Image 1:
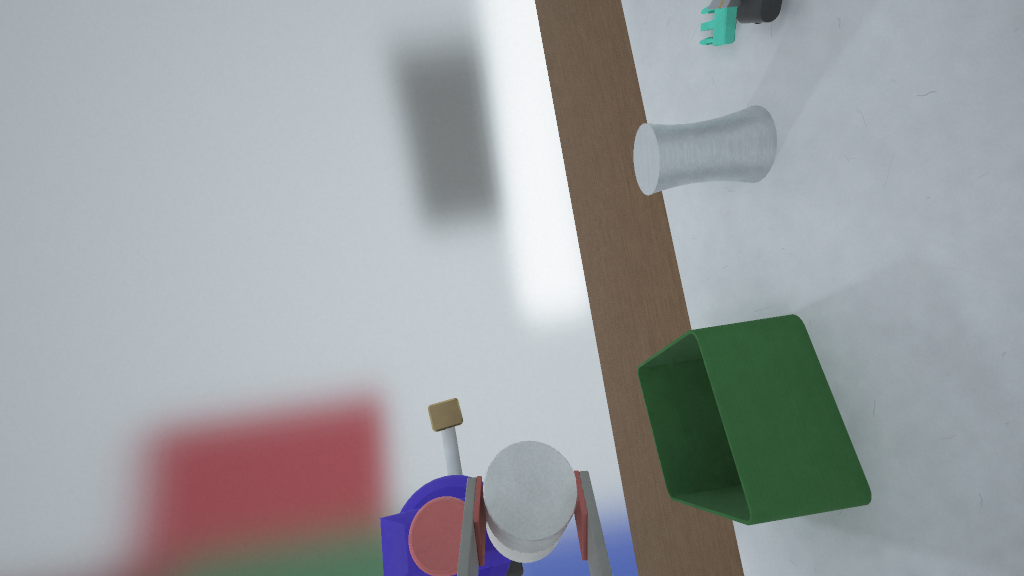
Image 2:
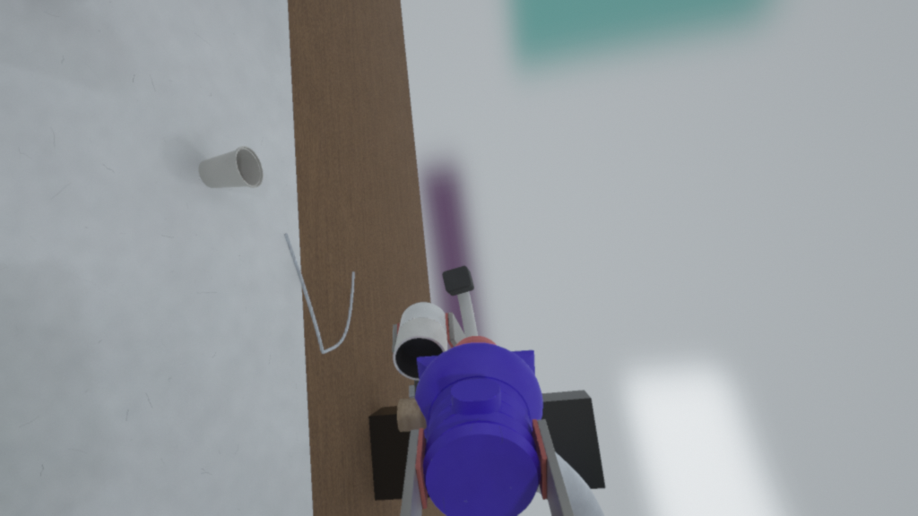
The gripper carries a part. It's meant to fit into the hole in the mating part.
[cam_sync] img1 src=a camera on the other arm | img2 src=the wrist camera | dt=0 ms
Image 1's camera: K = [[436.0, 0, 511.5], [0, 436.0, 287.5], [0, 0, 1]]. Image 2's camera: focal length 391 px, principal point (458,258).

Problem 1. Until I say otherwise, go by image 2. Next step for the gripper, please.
Tilt the part's rear end 3° right and 7° away from the camera, pivoting on its tip. Move the part 3.19 cm left and 0.52 cm away from the camera. Then slide it straight in.
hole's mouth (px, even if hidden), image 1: (524,517)
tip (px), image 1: (443,534)
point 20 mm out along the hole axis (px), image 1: (522,528)
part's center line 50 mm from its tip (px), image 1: (453,541)
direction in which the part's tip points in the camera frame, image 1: [0.03, -0.54, -0.84]
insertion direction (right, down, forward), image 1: [0.03, -0.64, -0.76]
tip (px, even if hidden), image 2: (476,355)
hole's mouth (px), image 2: (420,358)
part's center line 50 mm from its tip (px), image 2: (478,412)
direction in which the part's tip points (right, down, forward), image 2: [0.02, -0.26, 0.97]
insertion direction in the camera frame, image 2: [-0.02, -0.37, 0.93]
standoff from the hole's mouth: 0.40 cm
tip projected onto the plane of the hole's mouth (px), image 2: (475,351)
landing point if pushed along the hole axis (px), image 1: (442,532)
